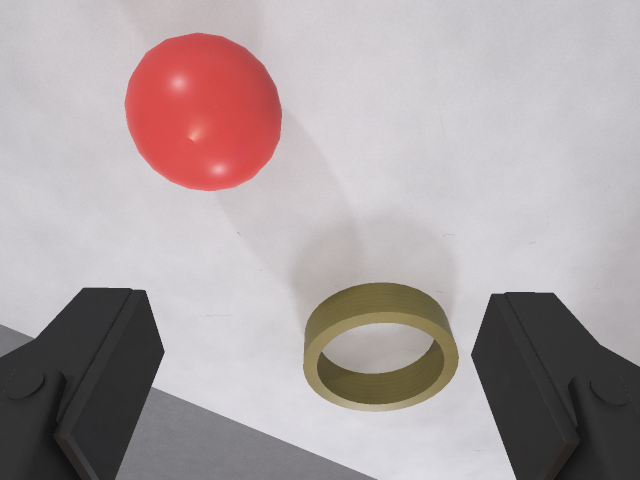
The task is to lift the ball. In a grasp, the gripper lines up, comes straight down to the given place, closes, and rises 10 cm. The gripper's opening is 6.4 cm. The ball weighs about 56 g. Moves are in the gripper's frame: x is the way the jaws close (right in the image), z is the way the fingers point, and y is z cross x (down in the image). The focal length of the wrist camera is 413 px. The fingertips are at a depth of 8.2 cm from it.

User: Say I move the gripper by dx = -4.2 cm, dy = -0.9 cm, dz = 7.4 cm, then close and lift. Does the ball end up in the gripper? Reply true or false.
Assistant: false

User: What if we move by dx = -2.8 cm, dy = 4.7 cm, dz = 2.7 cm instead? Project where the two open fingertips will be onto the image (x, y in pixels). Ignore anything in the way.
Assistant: [127, 361] and [328, 363]

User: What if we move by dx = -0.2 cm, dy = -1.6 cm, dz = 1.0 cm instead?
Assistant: [144, 224] and [472, 228]

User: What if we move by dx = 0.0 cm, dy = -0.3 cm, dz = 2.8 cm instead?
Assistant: [190, 231] and [447, 233]

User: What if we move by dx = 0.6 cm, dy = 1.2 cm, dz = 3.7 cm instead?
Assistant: [228, 256] and [450, 258]

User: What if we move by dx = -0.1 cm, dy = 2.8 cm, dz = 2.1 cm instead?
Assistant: [198, 336] and [428, 339]

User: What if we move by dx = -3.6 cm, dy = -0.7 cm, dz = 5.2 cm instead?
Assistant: [86, 173] and [307, 176]
